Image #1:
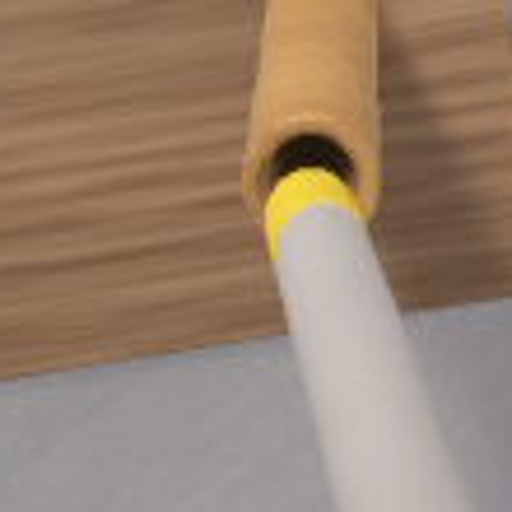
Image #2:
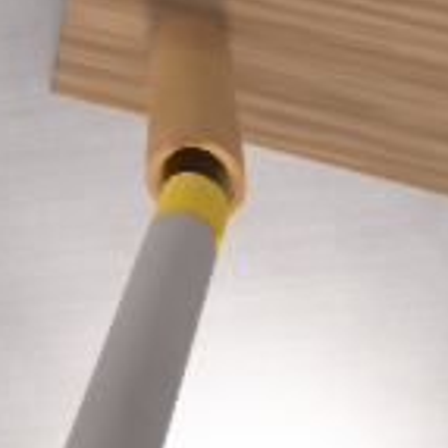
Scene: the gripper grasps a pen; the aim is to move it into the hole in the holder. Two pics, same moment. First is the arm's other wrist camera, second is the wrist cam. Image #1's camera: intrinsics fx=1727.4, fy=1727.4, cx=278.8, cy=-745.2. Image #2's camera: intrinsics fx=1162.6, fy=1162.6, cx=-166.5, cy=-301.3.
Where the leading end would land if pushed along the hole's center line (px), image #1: [310, 188]
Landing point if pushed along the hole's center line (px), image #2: [195, 180]
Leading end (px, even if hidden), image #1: [309, 214]
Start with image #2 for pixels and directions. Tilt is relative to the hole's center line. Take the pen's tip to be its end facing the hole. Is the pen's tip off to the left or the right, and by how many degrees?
The right, 11°
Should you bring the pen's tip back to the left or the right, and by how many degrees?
The left, 11°
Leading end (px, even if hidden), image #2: [196, 198]
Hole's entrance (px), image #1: [310, 186]
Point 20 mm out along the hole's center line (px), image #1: [302, 315]
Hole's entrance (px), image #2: [195, 181]
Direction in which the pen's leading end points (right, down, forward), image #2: [0.45, -0.17, 0.88]
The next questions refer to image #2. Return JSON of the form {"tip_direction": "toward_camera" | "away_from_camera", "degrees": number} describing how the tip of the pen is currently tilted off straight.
{"tip_direction": "toward_camera", "degrees": 4}
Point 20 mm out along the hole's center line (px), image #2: [198, 274]
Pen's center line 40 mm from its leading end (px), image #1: [385, 448]
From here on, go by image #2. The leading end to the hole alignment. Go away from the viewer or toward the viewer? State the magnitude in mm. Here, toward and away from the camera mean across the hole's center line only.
Away, 0.2 mm
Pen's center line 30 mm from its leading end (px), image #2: [141, 367]
